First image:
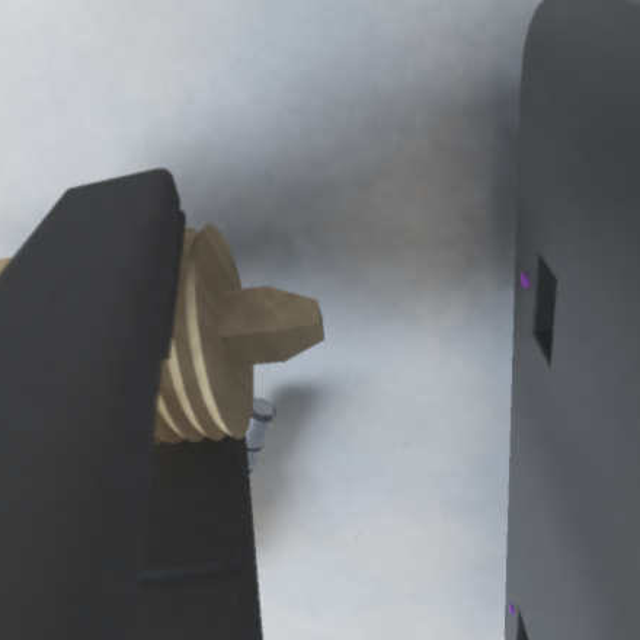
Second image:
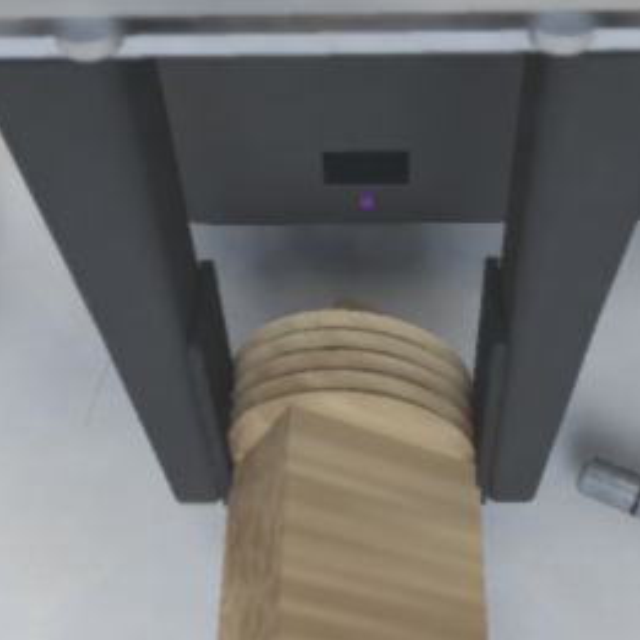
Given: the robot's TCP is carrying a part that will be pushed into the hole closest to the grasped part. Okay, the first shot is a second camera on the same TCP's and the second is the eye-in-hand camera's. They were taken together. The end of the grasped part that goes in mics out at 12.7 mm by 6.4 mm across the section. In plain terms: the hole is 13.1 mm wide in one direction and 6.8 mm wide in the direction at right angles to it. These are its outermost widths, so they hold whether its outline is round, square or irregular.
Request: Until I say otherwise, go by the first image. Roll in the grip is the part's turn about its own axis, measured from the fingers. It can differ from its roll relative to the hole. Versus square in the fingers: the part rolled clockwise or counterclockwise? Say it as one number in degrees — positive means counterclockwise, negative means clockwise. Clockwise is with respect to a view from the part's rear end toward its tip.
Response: -31
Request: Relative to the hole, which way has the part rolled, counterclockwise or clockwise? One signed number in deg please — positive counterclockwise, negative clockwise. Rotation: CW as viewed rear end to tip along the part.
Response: -31
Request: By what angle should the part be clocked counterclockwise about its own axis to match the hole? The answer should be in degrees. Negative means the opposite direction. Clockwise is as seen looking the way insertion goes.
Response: 31
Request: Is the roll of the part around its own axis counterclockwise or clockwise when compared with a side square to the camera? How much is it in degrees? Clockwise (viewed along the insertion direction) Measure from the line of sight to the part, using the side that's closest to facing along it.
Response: counterclockwise, 22 degrees
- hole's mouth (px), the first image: x=543, y=308
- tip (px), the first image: x=321, y=320
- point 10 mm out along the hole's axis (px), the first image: x=457, y=317
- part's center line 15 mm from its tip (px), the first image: x=214, y=332
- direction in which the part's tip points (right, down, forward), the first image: [0.96, -0.13, -0.23]
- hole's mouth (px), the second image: x=365, y=169
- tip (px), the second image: x=355, y=310
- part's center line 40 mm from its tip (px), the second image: x=352, y=560
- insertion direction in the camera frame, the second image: [0.00, -0.89, 0.46]
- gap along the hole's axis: 27 mm
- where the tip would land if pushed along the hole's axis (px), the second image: x=357, y=174
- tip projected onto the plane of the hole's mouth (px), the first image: x=541, y=295
